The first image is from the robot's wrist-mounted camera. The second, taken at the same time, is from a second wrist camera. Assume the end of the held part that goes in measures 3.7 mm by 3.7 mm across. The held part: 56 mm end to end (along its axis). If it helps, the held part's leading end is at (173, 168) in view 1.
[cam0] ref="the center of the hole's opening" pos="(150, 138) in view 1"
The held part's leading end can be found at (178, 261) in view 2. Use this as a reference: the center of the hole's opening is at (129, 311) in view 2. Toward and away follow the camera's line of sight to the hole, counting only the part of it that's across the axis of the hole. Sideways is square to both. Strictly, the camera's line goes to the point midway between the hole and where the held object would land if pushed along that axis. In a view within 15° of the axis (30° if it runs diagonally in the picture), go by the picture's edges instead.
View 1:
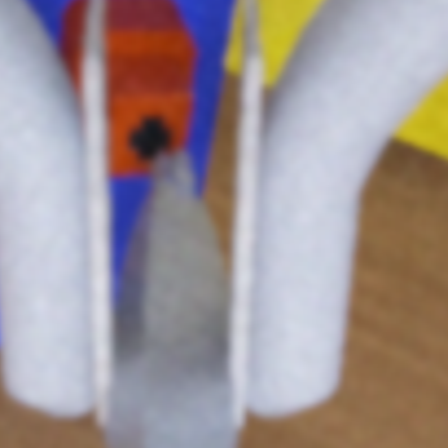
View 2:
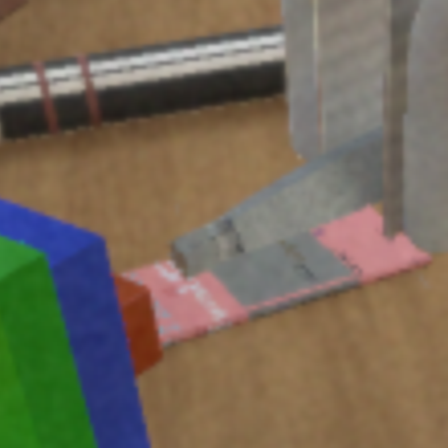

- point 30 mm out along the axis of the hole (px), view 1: (236, 355)
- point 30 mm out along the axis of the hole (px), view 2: (322, 188)
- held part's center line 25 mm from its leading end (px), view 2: (378, 164)
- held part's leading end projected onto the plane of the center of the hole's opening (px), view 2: (125, 294)
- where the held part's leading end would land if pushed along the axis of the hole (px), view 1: (153, 119)
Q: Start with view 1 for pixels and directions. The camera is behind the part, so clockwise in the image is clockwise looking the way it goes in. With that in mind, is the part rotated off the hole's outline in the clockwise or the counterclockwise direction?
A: It's rotated off in the clockwise direction.
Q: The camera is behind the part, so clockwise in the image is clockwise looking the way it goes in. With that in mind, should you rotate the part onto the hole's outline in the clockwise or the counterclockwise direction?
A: Rotate it in the counterclockwise direction.
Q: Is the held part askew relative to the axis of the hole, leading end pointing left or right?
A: right
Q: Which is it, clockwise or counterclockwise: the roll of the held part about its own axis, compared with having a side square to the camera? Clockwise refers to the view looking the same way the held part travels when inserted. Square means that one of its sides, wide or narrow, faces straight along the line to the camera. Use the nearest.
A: clockwise
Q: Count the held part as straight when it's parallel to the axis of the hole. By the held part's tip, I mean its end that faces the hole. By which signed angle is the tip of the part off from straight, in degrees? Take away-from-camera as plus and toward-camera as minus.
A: +12°
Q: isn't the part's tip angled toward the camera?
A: no
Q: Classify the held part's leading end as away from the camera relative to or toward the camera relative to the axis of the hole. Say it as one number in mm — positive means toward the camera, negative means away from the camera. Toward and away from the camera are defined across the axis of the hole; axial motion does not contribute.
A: +1.6
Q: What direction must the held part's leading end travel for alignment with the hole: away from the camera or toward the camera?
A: away
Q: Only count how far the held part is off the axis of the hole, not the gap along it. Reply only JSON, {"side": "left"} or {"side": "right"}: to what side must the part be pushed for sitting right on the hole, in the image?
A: {"side": "left"}
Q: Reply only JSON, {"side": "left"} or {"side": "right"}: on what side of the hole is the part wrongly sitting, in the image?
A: {"side": "right"}
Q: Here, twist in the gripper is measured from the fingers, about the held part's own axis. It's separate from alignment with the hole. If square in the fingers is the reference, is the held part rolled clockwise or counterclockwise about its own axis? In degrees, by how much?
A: Unclear from this view: somewhere between 54° clockwise and 25° clockwise. I'd look again from closer, or from another side.
